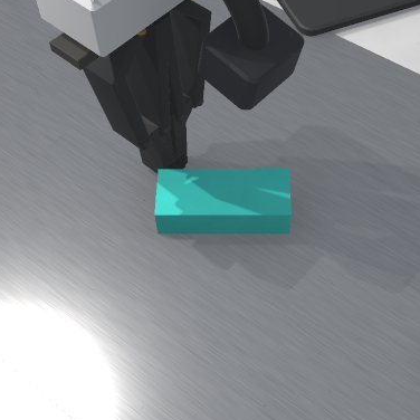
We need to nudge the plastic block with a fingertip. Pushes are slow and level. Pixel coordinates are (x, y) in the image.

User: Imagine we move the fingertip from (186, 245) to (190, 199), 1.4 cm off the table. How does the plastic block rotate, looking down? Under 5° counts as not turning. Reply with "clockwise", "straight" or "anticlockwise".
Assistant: clockwise
